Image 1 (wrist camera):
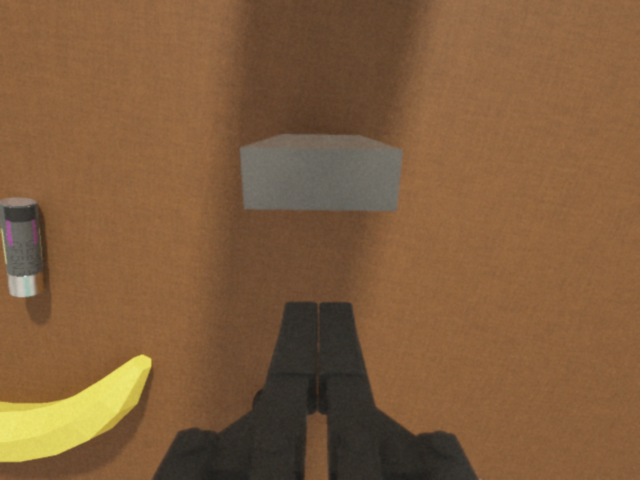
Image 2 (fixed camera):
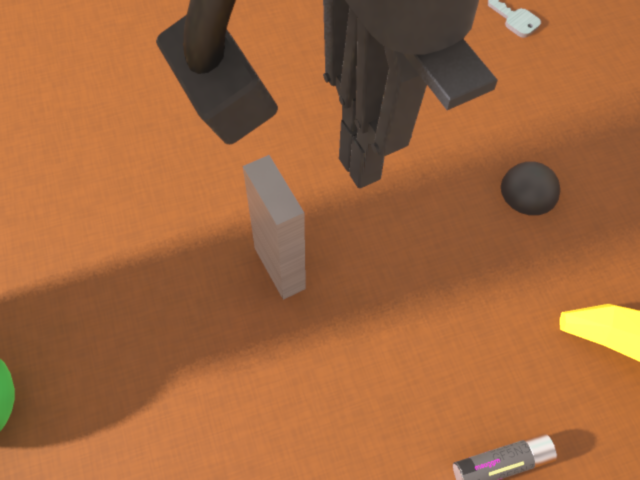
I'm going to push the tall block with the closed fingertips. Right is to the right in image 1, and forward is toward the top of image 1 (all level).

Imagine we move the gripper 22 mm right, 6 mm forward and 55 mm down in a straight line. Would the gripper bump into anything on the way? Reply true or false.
false
